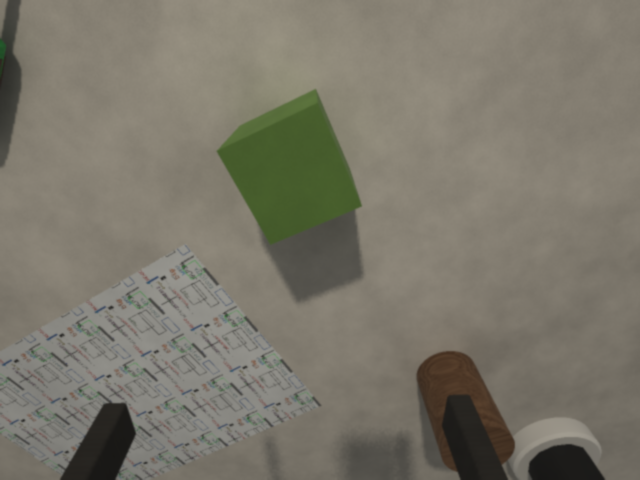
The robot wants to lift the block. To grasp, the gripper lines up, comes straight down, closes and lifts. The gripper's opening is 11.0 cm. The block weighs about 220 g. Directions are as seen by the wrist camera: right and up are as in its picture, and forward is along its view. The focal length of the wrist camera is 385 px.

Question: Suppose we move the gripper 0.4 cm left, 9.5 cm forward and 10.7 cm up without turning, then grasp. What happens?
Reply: It's held firmly, and lifts cleanly.
